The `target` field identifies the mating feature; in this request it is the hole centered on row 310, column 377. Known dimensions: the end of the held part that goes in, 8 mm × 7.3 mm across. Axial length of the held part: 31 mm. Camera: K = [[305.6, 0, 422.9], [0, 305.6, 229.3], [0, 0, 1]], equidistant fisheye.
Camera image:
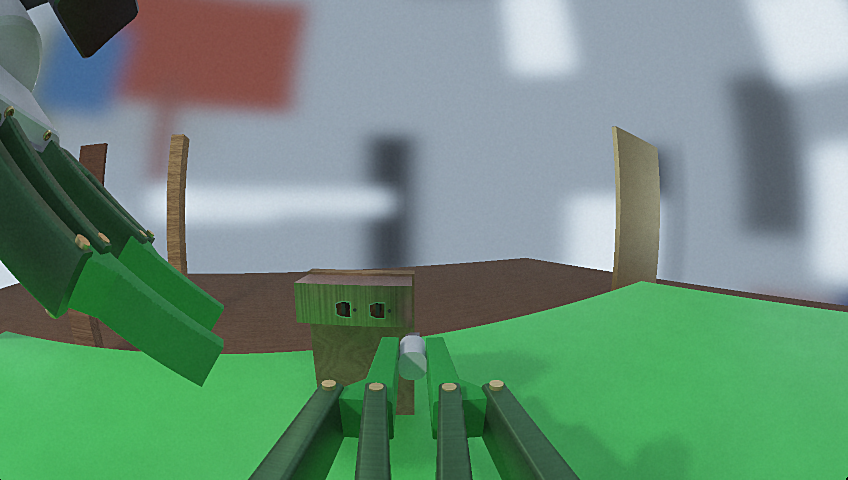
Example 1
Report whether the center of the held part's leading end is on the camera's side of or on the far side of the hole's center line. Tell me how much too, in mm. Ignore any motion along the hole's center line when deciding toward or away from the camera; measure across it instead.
10 mm to the far side

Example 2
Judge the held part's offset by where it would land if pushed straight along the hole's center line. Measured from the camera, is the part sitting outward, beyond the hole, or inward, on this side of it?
Outward

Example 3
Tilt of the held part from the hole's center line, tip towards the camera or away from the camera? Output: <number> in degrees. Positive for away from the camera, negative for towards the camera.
0.0

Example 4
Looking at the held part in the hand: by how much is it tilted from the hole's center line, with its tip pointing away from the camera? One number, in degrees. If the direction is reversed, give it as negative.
0.0

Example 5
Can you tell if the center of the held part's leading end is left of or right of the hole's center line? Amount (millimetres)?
21 mm right

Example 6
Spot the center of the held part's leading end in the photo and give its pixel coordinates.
[412, 339]

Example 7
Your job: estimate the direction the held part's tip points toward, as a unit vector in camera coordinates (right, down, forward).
[-0.03, -0.04, 1.00]

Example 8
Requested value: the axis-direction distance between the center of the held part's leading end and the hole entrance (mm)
9

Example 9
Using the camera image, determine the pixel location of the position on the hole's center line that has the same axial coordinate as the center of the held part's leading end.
[375, 315]

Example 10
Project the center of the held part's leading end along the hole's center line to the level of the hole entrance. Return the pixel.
[412, 332]
